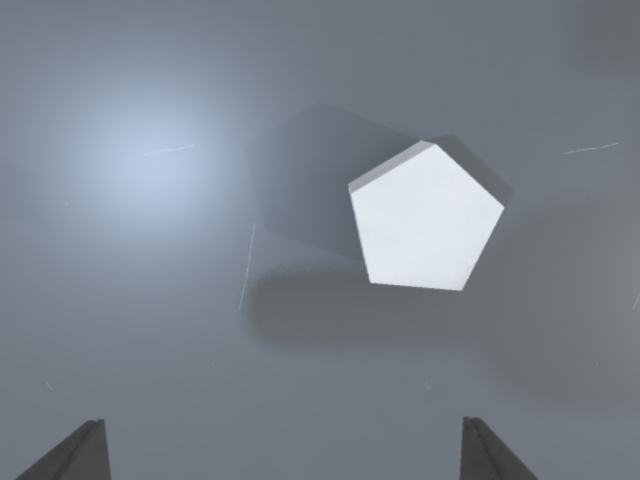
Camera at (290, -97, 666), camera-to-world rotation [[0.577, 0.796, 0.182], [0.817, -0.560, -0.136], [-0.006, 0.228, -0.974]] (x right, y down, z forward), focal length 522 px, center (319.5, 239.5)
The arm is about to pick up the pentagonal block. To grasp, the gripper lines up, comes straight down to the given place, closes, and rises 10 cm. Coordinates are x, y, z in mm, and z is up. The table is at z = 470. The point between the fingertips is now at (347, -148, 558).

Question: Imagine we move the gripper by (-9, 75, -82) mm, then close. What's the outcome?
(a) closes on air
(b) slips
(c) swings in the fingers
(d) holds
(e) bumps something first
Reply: d

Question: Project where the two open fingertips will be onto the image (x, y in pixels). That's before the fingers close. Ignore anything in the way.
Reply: (338, 191) and (566, 188)
